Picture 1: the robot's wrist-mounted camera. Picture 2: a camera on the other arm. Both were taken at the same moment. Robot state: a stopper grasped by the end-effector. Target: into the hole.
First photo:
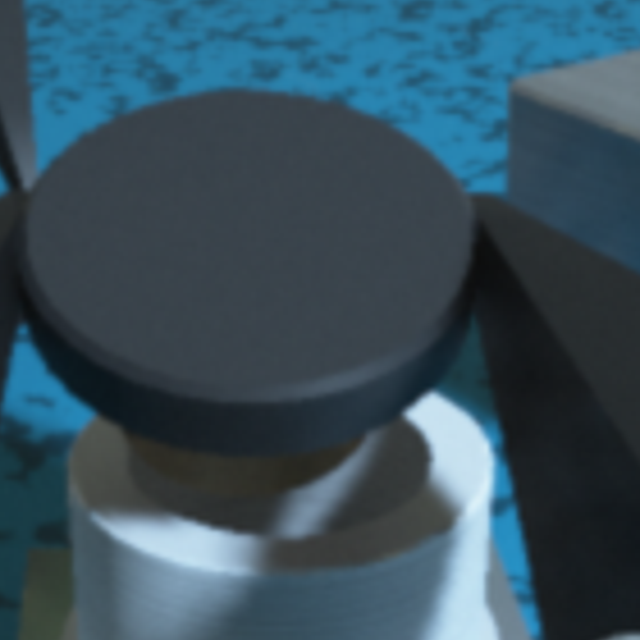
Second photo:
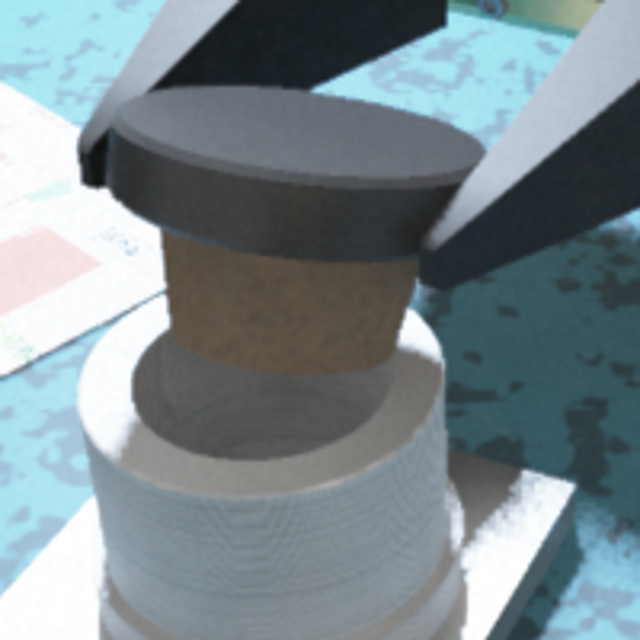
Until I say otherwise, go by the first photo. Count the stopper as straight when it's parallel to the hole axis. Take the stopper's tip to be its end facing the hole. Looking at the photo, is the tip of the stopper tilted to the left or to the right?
To the left.
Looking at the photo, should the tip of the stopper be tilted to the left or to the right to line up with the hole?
To the right.
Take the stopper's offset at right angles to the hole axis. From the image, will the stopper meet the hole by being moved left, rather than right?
No
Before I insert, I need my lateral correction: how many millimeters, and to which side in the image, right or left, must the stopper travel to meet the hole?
4 mm, right
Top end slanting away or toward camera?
toward
